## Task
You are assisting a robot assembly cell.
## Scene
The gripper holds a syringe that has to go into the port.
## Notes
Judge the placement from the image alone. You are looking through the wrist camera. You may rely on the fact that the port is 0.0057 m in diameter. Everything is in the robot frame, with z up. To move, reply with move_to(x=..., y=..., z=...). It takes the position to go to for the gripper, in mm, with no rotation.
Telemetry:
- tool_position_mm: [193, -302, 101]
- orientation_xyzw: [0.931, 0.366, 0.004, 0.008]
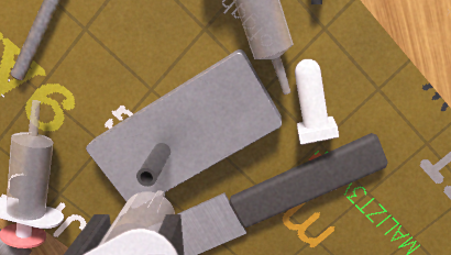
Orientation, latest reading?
[0.931, 0.366, 0.004, 0.008]
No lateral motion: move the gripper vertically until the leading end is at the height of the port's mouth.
move_to(x=193, y=-302, z=85)
